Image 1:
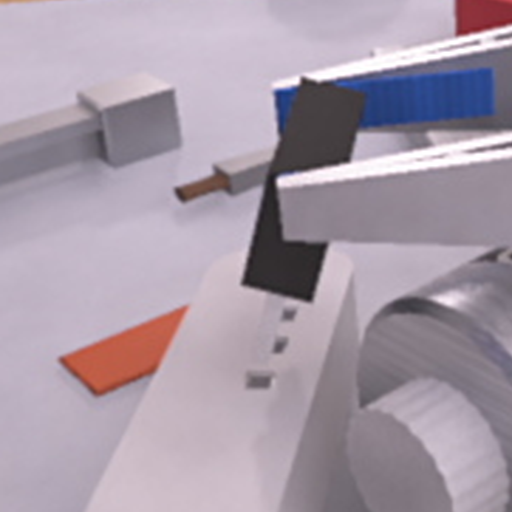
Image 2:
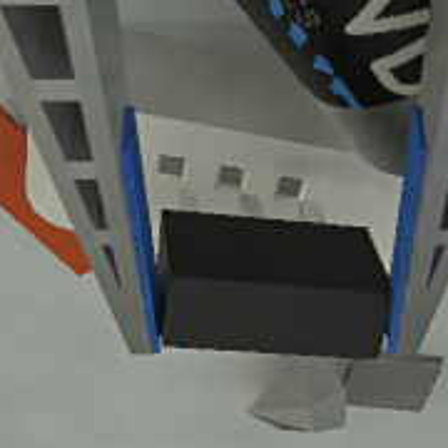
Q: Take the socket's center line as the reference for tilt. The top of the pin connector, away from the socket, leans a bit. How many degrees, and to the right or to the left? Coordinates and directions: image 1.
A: 17° to the right
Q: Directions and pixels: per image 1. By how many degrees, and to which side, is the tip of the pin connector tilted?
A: 17° to the left
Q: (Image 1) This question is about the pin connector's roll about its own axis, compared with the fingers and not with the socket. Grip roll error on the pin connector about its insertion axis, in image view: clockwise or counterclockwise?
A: clockwise
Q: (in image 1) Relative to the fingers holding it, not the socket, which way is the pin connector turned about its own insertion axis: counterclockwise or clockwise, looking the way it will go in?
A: Clockwise
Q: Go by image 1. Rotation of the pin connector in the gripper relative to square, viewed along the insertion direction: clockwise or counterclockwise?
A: Clockwise
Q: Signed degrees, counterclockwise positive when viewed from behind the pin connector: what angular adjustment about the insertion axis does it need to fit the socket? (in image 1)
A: -3
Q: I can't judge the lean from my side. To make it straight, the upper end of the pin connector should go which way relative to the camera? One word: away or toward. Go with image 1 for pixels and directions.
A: away
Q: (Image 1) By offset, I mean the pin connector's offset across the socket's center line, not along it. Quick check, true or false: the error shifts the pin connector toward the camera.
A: True
